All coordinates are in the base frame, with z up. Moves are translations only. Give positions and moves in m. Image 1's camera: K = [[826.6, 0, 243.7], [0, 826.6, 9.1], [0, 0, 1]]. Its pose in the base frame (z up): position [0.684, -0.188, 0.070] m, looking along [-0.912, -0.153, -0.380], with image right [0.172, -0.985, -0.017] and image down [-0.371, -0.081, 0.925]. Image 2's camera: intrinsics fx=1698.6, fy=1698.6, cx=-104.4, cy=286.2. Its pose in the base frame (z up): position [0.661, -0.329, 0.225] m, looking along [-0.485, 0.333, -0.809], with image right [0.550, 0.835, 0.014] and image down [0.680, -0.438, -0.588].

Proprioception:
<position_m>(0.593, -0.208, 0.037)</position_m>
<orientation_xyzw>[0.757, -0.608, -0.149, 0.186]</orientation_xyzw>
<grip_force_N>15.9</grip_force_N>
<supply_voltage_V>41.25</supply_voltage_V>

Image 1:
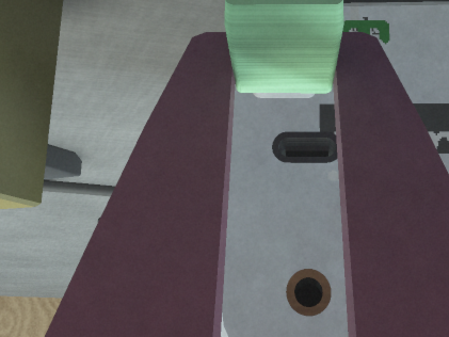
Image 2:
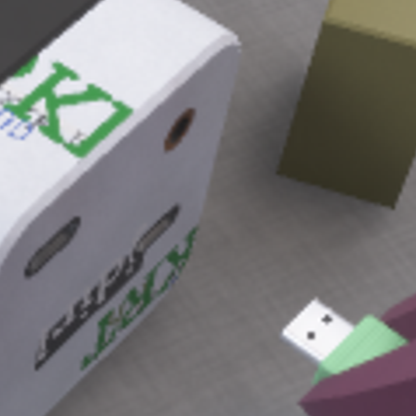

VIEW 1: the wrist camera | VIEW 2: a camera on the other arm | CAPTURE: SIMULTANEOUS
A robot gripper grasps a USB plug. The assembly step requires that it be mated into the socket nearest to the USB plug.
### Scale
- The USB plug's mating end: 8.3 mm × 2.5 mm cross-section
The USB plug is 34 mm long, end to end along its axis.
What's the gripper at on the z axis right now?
0.037 m

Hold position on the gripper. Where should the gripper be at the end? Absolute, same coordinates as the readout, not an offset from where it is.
(0.593, -0.208, 0.037)
